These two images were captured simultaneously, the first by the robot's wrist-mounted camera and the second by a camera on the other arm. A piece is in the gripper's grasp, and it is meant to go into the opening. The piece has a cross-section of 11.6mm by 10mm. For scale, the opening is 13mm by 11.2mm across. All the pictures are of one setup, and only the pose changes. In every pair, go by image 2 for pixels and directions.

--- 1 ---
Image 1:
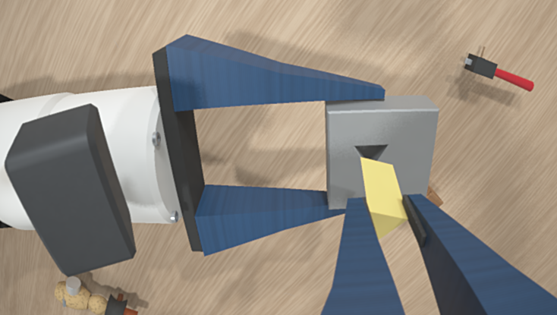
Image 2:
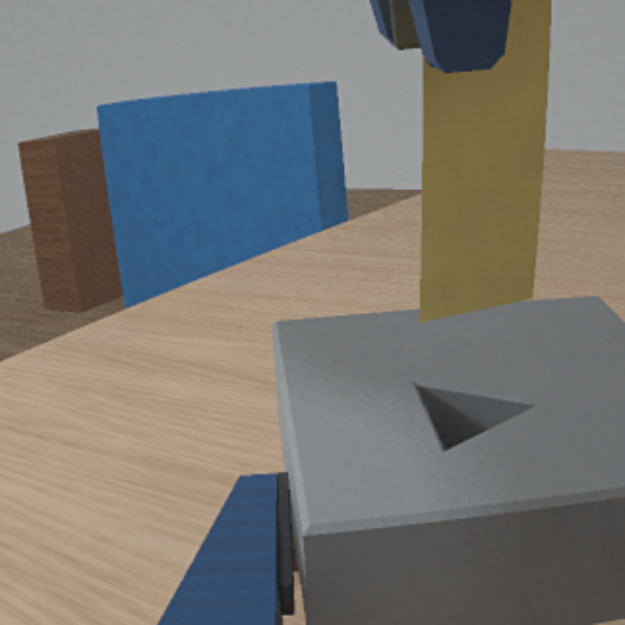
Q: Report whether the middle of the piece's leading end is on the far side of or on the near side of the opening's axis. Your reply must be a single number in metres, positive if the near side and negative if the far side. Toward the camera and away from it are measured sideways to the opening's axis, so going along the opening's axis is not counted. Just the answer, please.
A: +0.0020

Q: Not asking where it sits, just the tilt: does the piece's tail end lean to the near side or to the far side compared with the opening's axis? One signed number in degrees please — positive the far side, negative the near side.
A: -4
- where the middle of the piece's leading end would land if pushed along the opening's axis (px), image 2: (455, 419)

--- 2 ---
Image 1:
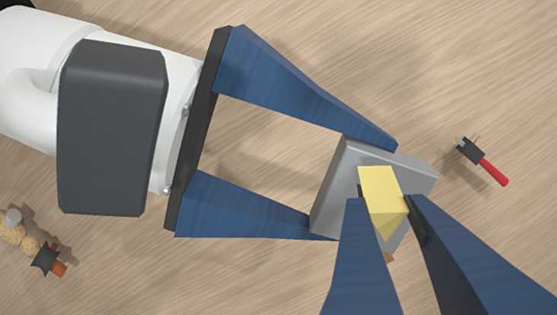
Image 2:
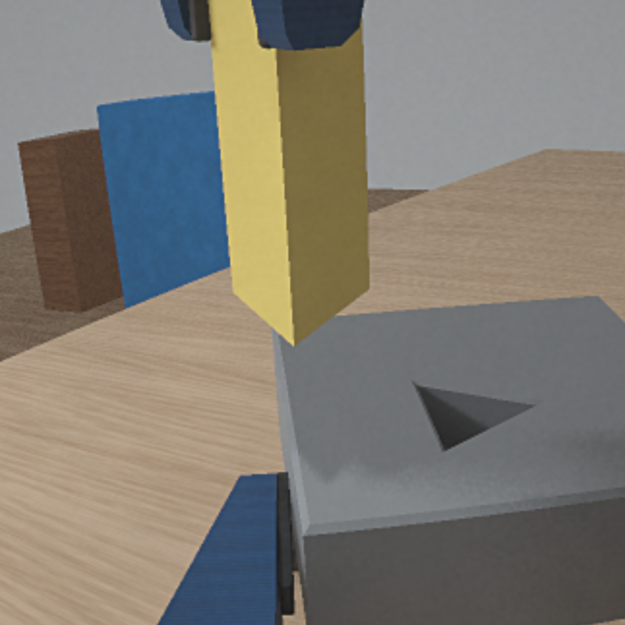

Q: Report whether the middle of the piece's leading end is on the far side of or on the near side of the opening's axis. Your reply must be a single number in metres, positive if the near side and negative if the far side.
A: +0.0104

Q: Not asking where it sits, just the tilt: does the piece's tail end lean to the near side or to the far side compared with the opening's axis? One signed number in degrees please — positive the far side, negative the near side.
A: -2
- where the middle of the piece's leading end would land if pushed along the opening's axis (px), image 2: (308, 467)

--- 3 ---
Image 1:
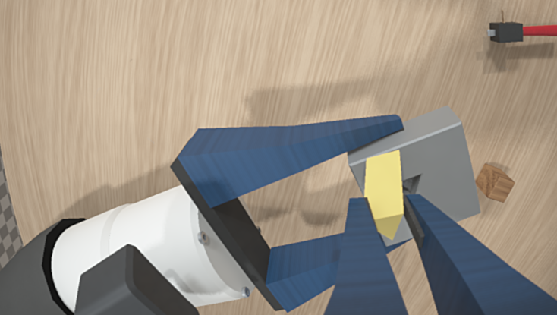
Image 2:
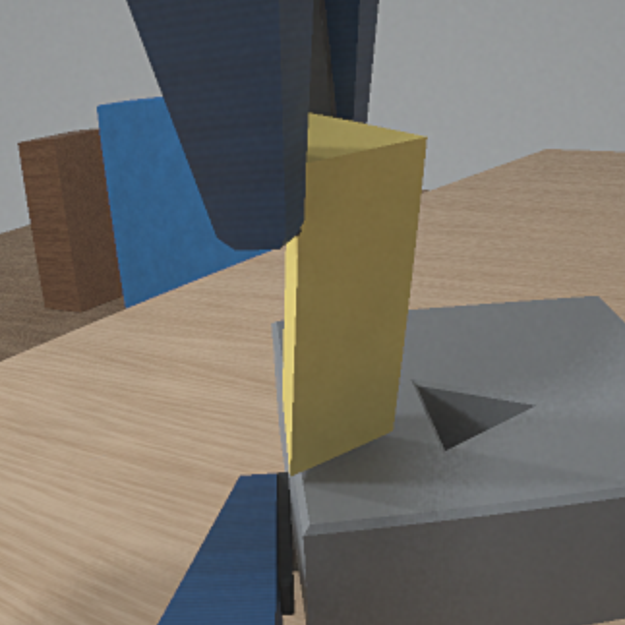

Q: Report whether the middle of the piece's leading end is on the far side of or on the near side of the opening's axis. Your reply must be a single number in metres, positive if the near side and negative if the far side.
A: +0.0066

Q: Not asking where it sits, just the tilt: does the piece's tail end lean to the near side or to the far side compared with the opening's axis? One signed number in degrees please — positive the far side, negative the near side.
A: -8
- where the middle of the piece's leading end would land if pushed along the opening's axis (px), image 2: (322, 444)

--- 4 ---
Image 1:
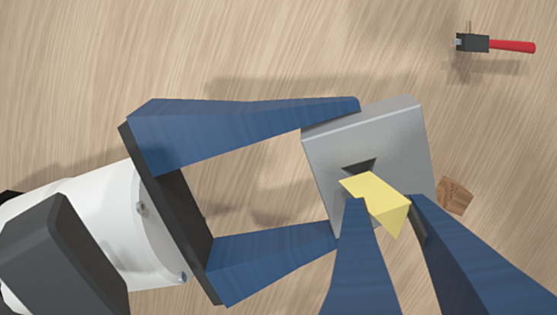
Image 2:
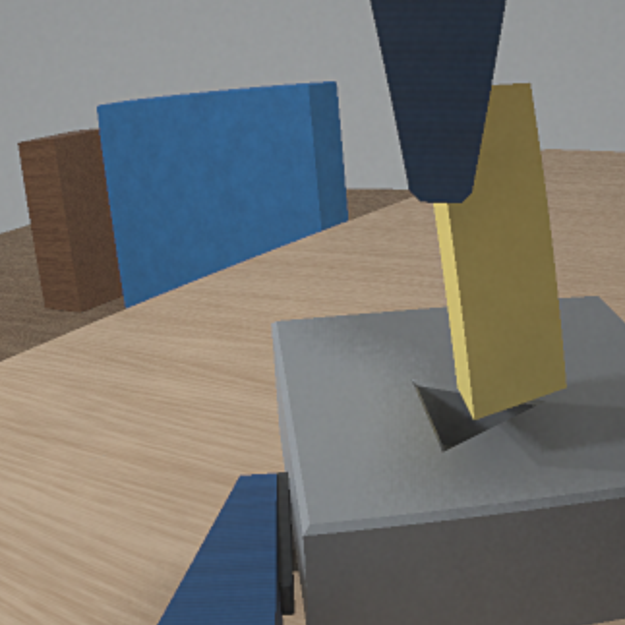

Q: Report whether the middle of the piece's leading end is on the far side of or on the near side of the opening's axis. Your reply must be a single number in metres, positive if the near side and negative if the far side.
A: +0.0022

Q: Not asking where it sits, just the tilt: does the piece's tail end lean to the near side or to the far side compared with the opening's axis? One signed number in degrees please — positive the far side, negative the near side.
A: +13
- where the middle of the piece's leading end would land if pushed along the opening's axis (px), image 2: (497, 422)

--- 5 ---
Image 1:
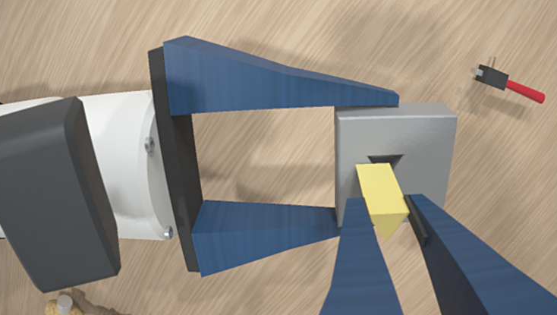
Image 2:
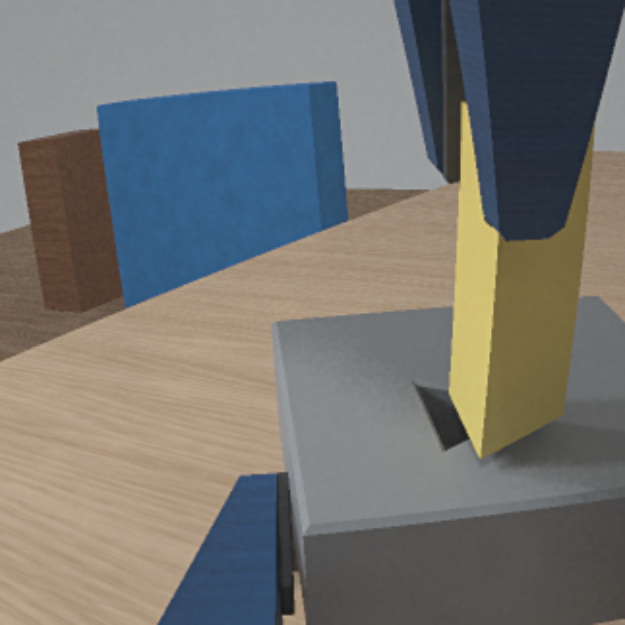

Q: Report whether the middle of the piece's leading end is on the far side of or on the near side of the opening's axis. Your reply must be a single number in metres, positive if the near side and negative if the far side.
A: +0.0041

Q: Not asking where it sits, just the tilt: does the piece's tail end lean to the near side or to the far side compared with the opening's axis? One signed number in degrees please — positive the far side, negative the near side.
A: -1
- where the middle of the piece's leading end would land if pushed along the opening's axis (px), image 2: (496, 432)

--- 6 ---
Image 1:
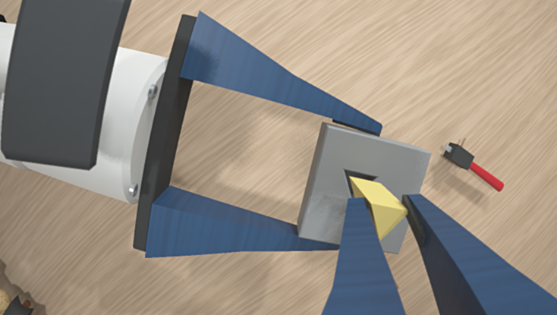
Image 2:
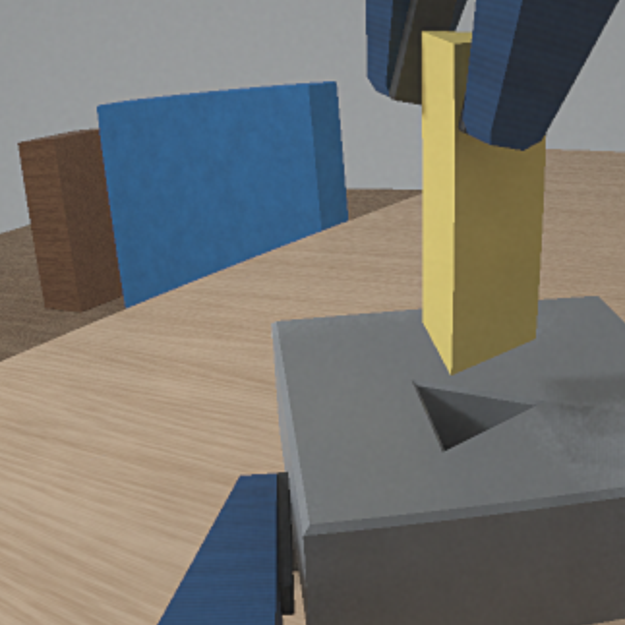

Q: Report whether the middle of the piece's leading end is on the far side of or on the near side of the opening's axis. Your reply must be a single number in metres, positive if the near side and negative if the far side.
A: 0.0000

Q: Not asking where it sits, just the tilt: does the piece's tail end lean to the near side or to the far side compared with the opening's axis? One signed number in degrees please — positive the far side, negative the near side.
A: 0
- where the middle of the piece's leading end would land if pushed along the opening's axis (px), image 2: (467, 409)
